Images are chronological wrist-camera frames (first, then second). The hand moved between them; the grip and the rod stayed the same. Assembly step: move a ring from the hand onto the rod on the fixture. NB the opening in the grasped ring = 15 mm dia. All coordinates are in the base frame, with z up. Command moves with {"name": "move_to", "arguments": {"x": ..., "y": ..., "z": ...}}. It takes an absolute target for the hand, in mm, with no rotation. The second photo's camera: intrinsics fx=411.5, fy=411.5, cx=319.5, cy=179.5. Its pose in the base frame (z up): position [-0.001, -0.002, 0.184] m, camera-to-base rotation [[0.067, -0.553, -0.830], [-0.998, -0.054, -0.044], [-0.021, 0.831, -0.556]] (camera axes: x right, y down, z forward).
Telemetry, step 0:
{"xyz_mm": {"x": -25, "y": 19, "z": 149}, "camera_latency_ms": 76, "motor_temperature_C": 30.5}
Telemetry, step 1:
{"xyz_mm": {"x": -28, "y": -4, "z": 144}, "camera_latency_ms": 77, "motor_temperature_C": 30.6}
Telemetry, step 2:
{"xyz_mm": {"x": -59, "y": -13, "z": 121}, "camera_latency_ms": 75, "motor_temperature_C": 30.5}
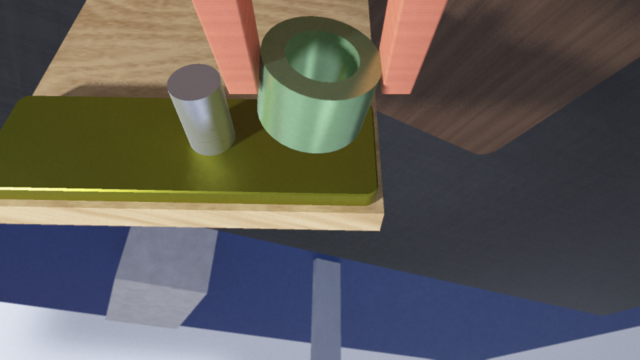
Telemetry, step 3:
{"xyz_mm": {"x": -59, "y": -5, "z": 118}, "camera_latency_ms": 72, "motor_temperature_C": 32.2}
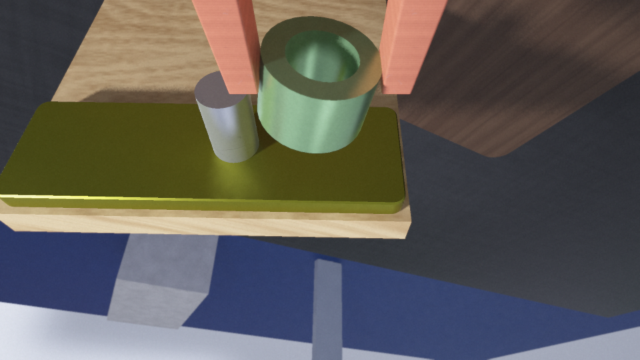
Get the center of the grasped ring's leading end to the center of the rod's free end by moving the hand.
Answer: {"name": "move_to", "arguments": {"x": -69, "y": 19, "z": 103}}
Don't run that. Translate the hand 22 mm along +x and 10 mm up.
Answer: {"name": "move_to", "arguments": {"x": -37, "y": -5, "z": 128}}
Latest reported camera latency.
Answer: 72 ms
